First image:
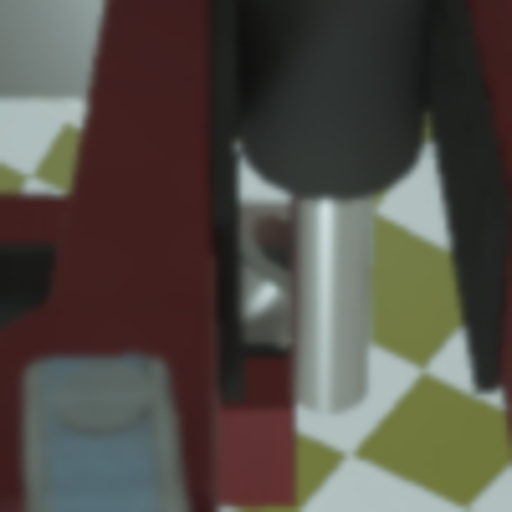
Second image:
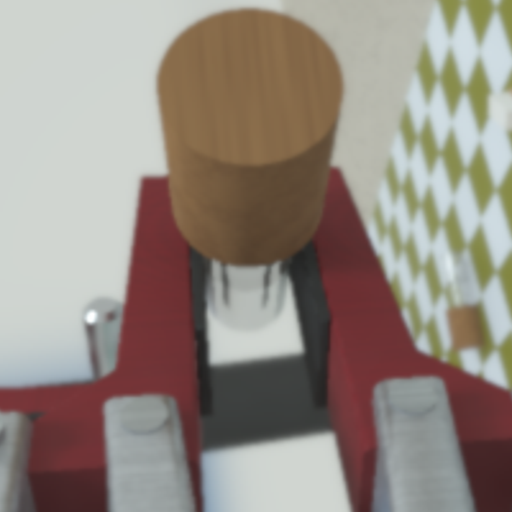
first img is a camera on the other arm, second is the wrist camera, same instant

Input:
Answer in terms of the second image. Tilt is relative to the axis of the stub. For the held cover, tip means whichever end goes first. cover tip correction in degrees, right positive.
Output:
-1.9
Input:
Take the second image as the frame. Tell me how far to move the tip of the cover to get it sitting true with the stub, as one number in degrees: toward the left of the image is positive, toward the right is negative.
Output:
1.9°
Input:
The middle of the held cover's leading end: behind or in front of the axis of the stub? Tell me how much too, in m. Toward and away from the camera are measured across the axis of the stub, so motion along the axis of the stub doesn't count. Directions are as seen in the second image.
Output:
0.005 m in front
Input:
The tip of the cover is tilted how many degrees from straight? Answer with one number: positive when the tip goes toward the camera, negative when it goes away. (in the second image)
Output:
-30.8°
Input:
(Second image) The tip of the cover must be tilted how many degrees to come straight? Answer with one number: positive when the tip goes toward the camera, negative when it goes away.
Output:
+30.8°
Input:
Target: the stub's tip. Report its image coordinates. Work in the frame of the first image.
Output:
[329, 393]
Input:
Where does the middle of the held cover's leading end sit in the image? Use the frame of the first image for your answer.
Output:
[284, 244]
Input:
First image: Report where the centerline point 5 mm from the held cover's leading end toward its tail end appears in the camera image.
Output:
[258, 278]
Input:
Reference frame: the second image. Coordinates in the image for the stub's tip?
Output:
[102, 305]
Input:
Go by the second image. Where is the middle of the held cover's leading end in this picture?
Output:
[245, 295]
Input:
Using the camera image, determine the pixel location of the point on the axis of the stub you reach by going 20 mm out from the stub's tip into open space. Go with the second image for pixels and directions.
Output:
[87, 194]
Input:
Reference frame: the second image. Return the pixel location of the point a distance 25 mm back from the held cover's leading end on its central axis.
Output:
[247, 220]
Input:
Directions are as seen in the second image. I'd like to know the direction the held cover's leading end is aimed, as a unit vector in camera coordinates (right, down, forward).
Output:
[-0.02, 0.38, 0.92]
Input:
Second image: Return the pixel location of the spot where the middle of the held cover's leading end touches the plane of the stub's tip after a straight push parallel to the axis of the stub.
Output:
[246, 313]
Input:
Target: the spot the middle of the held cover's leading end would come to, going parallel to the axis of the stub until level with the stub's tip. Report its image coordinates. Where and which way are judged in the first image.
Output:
[284, 215]
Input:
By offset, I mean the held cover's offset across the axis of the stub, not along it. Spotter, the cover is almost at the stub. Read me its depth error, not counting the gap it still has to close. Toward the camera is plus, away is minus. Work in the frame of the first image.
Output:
-22 mm
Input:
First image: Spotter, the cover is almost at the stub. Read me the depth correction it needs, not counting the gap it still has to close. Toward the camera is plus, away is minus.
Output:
+22 mm
